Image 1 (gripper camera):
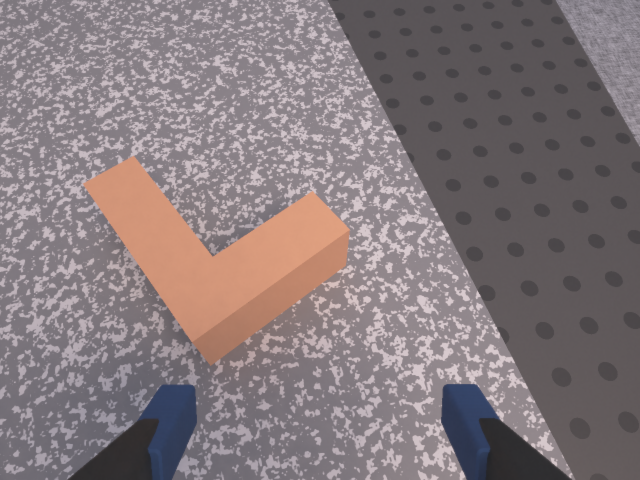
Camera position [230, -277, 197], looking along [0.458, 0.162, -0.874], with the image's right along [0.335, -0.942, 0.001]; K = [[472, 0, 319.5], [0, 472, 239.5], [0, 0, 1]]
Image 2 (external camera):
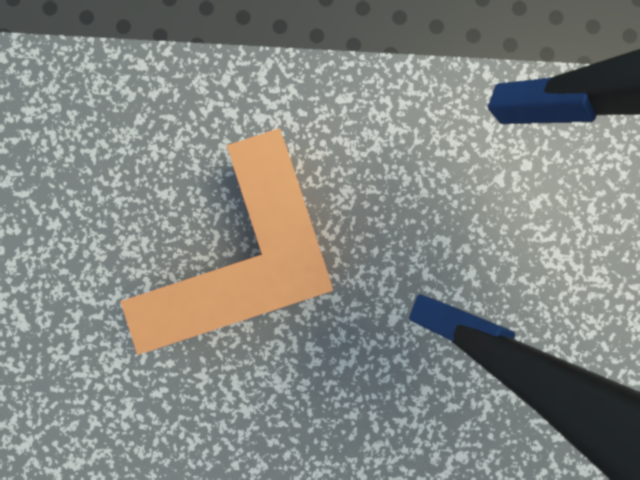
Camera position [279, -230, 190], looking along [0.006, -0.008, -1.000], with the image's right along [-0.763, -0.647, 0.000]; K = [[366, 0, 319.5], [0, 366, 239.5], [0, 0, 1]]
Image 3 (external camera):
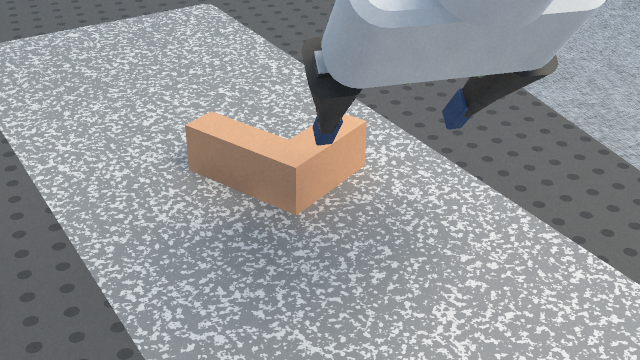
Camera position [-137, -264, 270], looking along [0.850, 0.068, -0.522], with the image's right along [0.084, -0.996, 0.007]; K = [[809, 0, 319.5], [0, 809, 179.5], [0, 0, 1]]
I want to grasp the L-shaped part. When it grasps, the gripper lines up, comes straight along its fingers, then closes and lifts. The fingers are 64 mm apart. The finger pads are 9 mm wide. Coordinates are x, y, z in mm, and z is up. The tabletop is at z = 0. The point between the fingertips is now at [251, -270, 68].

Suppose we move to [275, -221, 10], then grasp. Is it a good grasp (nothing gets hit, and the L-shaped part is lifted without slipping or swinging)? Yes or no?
No

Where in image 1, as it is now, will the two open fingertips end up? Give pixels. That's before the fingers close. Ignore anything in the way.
[149, 330] and [305, 330]

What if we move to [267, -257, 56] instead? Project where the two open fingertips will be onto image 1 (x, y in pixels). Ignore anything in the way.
[190, 345] and [401, 345]

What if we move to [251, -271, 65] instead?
[204, 409] and [445, 408]

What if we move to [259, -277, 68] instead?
[235, 382] and [474, 382]
